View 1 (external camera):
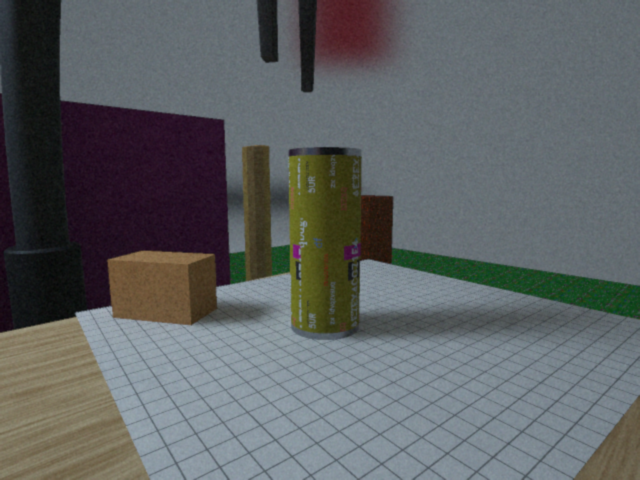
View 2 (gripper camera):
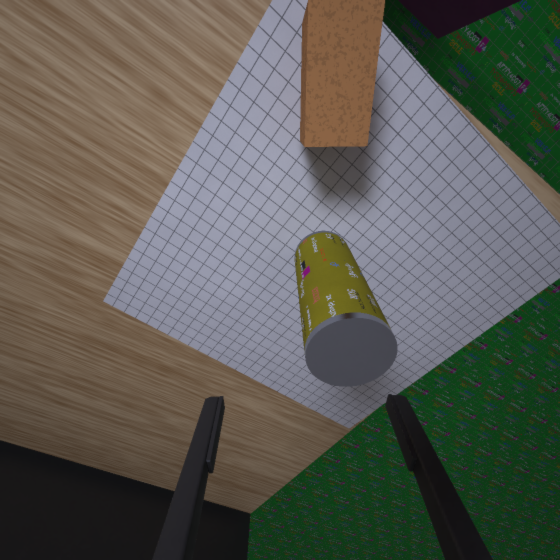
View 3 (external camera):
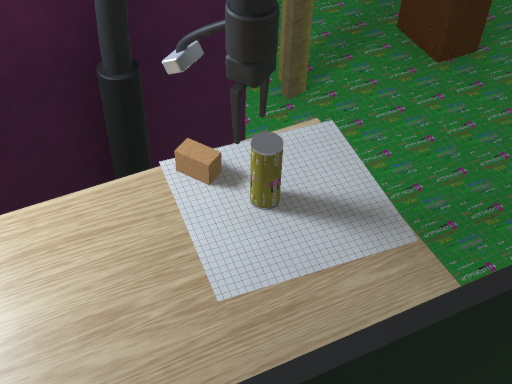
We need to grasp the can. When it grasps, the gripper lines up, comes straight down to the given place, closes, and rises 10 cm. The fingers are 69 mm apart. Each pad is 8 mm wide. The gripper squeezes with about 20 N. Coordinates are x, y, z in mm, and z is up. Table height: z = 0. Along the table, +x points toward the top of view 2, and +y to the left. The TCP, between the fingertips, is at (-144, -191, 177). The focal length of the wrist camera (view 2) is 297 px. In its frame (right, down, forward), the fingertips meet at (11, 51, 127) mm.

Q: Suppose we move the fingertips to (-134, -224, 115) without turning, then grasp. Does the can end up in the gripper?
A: No

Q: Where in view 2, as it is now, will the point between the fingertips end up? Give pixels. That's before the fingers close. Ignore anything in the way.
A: (352, 299)

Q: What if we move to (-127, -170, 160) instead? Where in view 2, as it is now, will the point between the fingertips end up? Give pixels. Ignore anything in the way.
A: (256, 342)

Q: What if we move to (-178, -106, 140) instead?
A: (153, 387)

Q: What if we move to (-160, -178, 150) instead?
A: (275, 377)

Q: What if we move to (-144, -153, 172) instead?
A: (218, 390)
